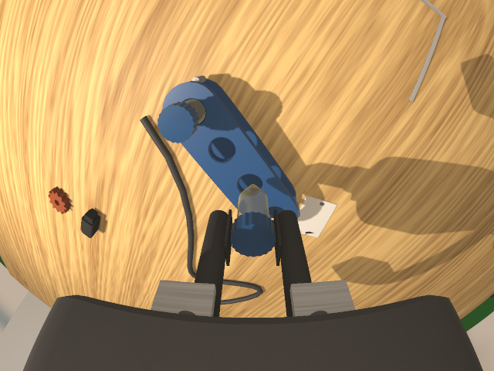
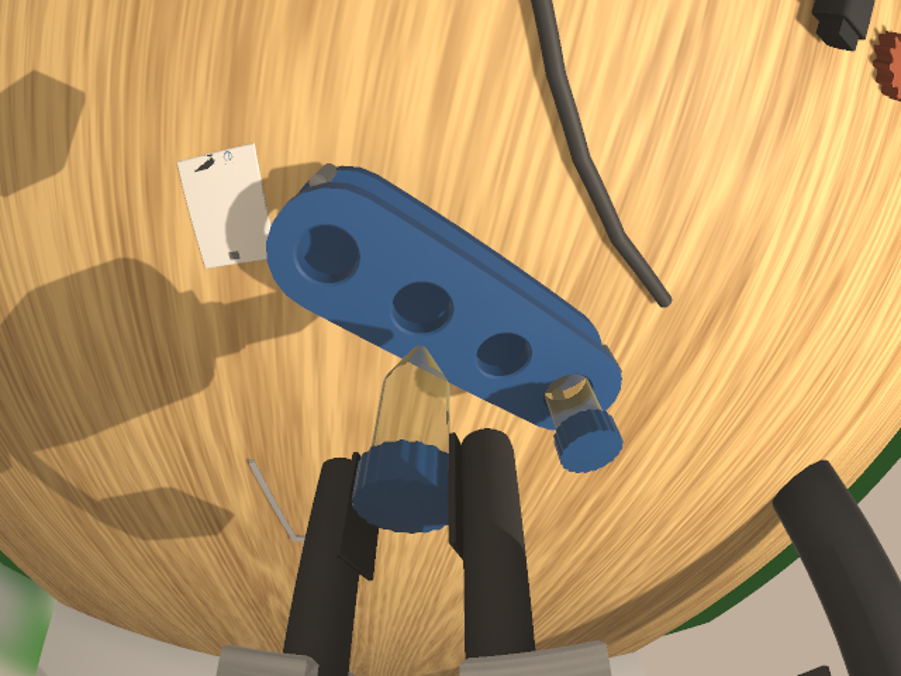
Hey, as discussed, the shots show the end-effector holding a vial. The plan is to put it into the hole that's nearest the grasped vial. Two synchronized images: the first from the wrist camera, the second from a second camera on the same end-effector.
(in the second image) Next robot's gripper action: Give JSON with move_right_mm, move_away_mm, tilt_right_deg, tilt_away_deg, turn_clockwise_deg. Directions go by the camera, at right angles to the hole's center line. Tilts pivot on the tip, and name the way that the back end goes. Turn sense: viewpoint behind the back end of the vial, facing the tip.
{"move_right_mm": 0.6, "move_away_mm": -6.7, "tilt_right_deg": 5, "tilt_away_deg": -2, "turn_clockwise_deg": 0}

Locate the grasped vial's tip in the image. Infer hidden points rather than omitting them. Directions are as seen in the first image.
(253, 186)

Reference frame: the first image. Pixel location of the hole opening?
(250, 185)

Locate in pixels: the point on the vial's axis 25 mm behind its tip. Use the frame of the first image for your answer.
(253, 209)

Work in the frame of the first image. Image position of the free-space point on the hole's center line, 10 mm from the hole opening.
(249, 193)

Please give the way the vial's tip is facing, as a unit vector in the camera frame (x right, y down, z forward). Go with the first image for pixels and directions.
[0.00, -0.52, 0.86]

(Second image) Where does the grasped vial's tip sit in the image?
(420, 351)

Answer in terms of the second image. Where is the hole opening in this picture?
(421, 309)

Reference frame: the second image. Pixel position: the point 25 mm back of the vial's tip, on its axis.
(413, 416)

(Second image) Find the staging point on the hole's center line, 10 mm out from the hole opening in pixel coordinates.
(421, 328)

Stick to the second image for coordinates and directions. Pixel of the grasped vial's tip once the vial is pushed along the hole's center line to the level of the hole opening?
(419, 328)

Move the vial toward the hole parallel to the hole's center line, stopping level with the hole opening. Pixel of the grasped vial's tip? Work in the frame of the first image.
(254, 178)
